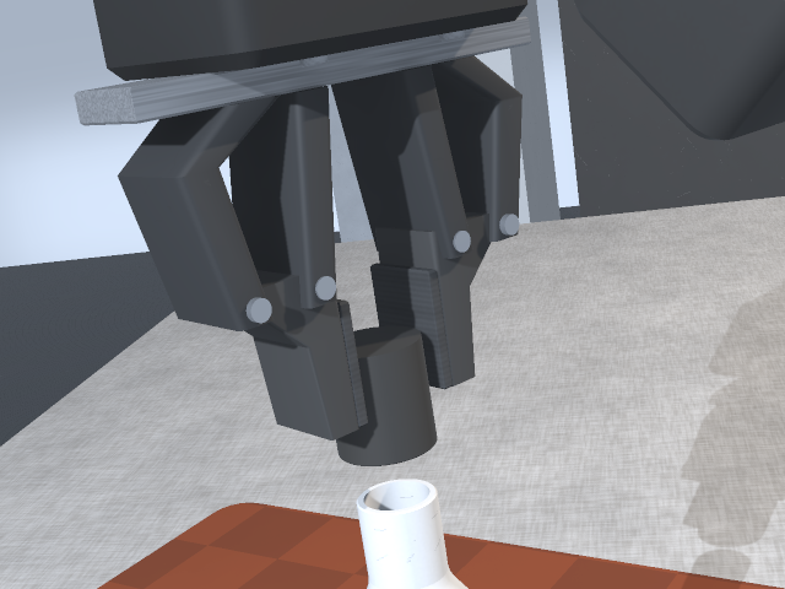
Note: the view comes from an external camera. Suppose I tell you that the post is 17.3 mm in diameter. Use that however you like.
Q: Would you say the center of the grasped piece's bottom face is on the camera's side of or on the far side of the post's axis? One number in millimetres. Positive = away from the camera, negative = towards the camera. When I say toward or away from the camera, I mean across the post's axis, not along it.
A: +3.5

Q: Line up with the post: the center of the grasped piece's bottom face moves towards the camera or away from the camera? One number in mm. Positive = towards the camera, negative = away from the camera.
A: +3.5

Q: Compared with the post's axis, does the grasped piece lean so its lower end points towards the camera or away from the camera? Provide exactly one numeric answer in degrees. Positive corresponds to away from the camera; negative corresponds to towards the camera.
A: 0

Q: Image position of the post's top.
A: [396, 495]

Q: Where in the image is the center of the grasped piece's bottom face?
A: [387, 446]

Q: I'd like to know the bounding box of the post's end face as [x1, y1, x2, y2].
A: [356, 478, 436, 513]

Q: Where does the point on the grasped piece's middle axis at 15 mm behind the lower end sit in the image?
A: [376, 380]

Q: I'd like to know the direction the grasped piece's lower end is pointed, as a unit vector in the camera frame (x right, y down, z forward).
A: [0.15, 0.96, 0.24]

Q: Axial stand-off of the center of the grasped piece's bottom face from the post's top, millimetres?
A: 9.9 mm

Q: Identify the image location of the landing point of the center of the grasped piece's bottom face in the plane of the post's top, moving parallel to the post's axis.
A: [394, 488]

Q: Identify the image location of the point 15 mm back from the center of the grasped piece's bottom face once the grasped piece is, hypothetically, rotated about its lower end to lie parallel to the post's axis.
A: [377, 379]

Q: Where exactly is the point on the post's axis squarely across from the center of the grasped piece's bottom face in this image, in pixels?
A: [389, 452]
